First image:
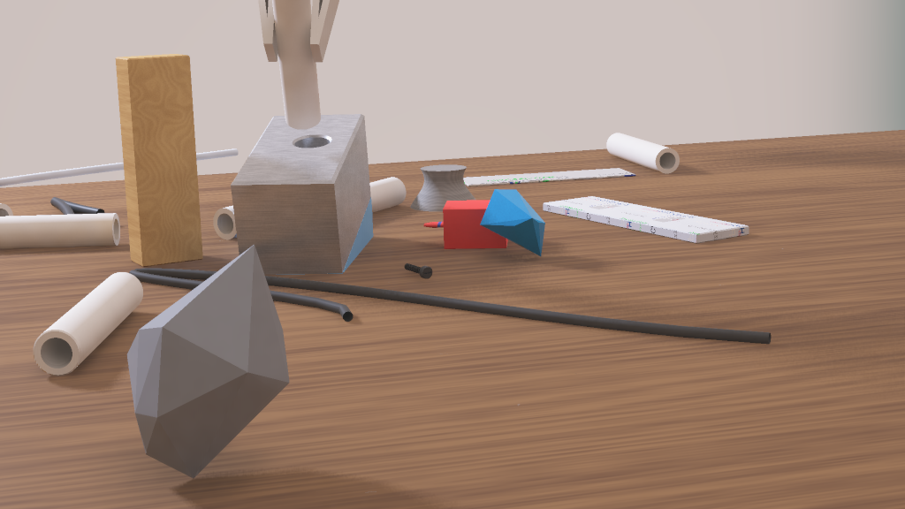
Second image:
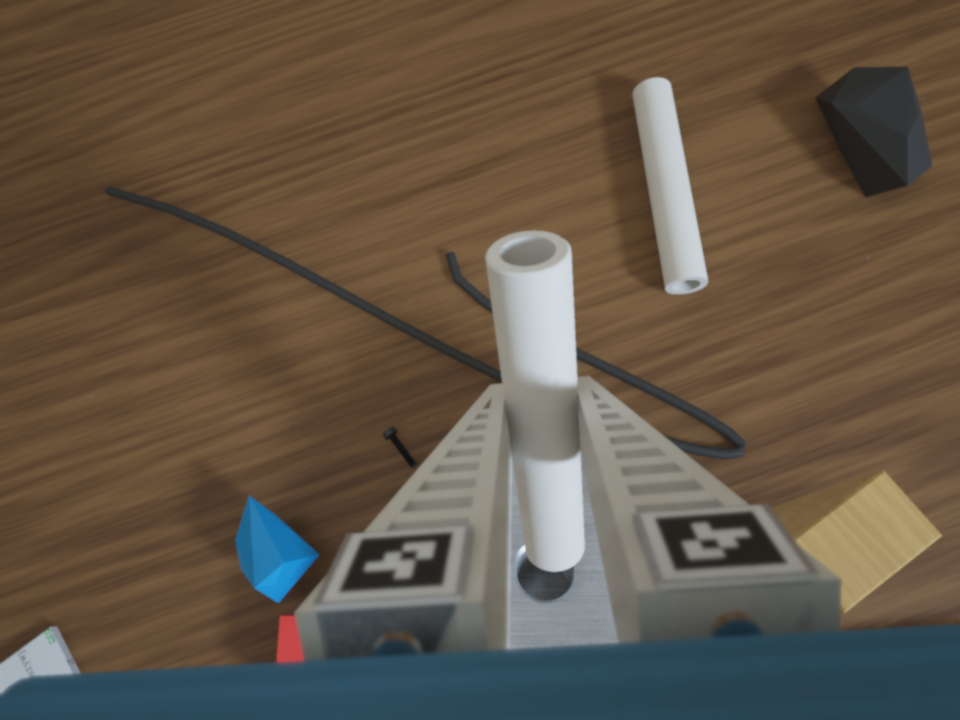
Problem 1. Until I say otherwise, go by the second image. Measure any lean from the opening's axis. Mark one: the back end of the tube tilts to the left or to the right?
left
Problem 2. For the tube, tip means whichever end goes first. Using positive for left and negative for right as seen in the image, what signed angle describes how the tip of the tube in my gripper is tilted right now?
-3.6°
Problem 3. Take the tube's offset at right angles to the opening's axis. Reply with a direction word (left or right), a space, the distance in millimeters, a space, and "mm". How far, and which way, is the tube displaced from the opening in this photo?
right 2.5 mm
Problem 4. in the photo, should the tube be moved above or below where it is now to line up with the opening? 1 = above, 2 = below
2
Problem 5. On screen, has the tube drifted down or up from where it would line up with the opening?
Up
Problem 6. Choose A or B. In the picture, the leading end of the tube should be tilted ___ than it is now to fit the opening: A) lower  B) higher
B
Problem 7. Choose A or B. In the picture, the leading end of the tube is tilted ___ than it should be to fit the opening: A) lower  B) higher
A
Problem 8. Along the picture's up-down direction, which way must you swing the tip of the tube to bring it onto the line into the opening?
Upward
